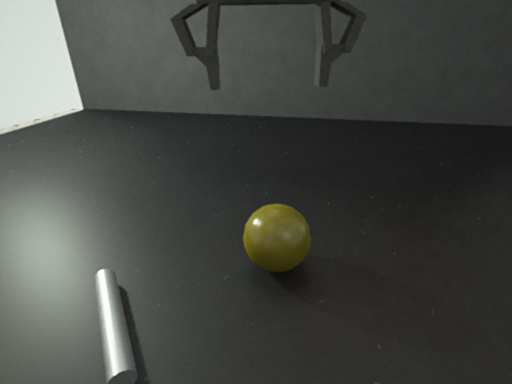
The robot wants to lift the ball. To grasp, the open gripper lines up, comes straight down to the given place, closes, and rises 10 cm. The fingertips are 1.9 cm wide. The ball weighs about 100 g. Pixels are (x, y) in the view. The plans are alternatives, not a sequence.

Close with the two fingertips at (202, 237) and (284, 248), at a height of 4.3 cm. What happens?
A finger hits the ball on the way in.

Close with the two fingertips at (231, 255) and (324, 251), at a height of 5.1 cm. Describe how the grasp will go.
The fingers miss it, and close on air.

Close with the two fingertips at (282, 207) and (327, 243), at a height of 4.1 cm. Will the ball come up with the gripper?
No

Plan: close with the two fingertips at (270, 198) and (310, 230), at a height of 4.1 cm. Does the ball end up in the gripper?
No

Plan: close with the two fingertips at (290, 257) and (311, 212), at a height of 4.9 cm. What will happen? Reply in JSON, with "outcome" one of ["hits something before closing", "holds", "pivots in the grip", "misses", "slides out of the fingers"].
{"outcome": "slides out of the fingers"}

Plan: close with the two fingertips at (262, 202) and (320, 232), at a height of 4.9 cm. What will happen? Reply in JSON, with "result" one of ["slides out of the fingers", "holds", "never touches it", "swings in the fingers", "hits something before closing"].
{"result": "slides out of the fingers"}

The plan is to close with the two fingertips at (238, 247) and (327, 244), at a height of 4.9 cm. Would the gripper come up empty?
Yes

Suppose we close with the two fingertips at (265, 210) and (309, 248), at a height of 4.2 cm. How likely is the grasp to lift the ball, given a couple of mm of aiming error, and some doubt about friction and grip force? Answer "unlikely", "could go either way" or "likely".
likely
